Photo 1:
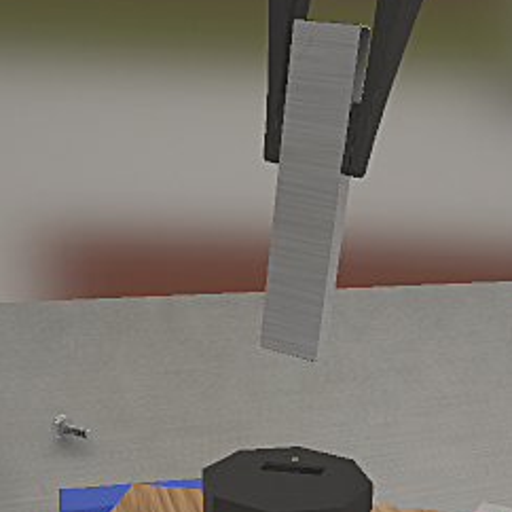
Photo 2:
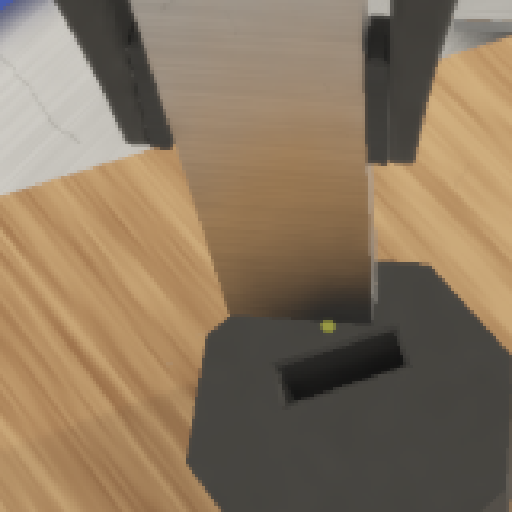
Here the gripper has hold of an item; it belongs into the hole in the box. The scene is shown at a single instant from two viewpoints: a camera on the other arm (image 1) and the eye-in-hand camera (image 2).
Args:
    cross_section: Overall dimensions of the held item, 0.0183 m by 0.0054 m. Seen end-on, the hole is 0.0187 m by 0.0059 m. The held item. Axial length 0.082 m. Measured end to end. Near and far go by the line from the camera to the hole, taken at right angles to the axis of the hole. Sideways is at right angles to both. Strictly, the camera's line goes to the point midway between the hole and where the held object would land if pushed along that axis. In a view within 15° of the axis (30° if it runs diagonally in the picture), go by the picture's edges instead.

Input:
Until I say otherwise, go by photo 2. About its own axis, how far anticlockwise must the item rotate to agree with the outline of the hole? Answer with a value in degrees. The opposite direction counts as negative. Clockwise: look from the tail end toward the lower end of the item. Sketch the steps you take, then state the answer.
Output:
Across its lower end, its midline runs from (231, 294) to (375, 305)
Matched to the hole, that would run from (233, 319) to (372, 280)
So it's rolled about 21° clockwise
Answer: 21

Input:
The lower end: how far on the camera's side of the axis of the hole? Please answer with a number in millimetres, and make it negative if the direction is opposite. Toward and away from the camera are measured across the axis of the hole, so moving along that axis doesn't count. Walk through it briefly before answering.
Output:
Photo 2: lower end at (303, 299), hole at (340, 365)
Photo 1: lower end at (292, 353), hole at (291, 468)
Let g be the gap along the axis, d the offset away from photo 2's camera, and s the offset to the right in photo 2
s ≈ -0.9 mm
In photo 2 it looks 9.4 mm out along the axis: 0.3 g + 0.95 d + 0.01 s = 9.4
In photo 1 it looks 32.4 mm out along the axis: 0.93 g + 0.38 d = 32.4
Solving: g = 35.4 mm, d = -1.3 mm
Answer: 1.3

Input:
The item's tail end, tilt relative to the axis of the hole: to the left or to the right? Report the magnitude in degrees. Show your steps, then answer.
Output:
Lower end at (303, 299)
50 mm back along its center line: (273, 120)
If it were straight, that would be at (226, 132)
The difference has a component of 47.2 px to the right
At about 10.57 px/mm, that's 47.2 / 10.57 = 4.5 mm
Its tail end leans asin(4.5 / 50) = 5° that way, so its lower end points to the left
Answer: right, 5°

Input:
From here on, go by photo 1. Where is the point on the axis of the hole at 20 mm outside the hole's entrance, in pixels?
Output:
(293, 404)

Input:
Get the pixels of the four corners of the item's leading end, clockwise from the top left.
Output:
(259, 347), (269, 343), (325, 359), (315, 362)

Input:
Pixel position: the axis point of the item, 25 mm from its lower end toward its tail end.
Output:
(303, 263)

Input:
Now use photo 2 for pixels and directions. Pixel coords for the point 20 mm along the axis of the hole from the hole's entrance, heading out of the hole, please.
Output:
(322, 325)

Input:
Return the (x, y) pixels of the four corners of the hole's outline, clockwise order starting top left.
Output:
(275, 366), (393, 328), (405, 364), (285, 403)

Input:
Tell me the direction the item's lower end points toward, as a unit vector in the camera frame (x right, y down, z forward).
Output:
[0.01, 0.47, 0.88]

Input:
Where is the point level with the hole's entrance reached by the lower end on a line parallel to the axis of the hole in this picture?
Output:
(337, 375)

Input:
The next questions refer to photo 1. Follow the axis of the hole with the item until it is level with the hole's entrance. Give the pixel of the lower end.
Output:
(288, 469)

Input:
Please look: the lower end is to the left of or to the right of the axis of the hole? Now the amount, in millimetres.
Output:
left, 0.9 mm

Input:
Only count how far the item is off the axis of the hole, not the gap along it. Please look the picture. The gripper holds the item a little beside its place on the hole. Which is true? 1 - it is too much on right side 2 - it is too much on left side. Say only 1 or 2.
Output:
2
